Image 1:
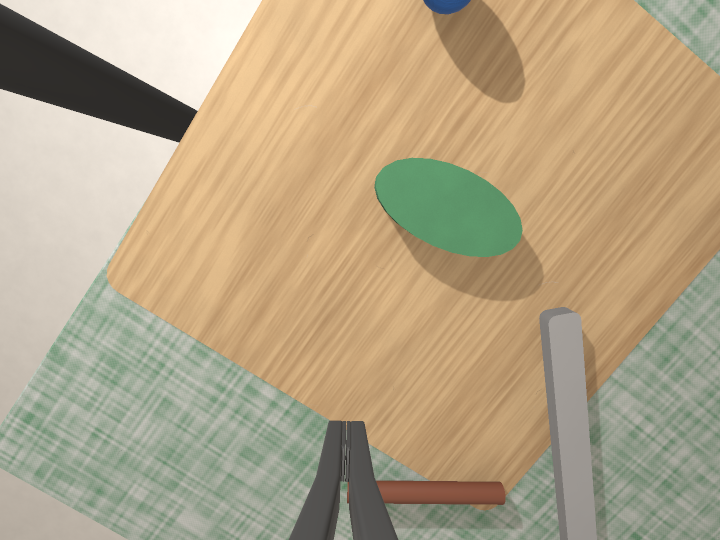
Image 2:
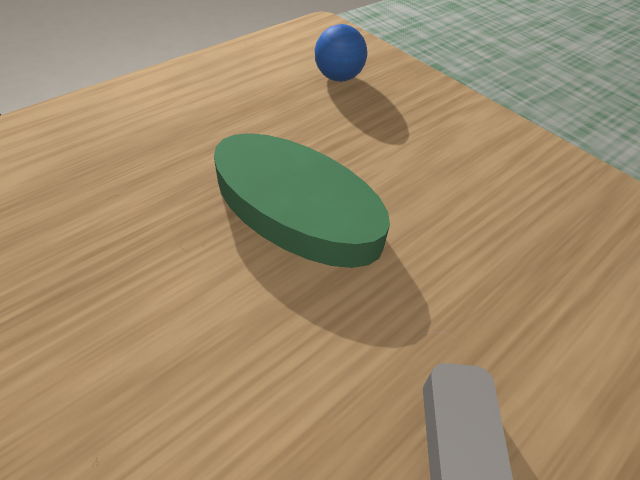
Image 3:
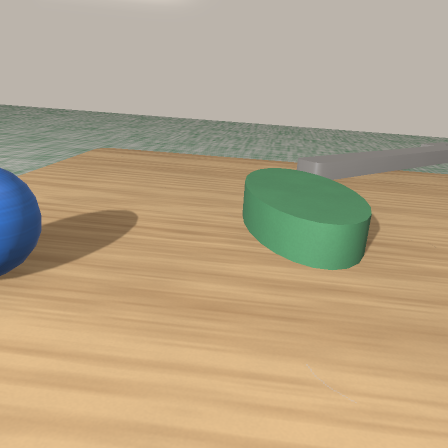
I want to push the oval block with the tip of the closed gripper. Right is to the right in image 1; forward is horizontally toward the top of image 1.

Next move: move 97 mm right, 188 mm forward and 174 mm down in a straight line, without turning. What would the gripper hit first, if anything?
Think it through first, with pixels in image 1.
Path of the gripper's tip: (346, 436) to (485, 40)
Height above the table: 166 mm to -7 mm
After 263 mm, a finger hits the table at (485, 38).
Answer: The table
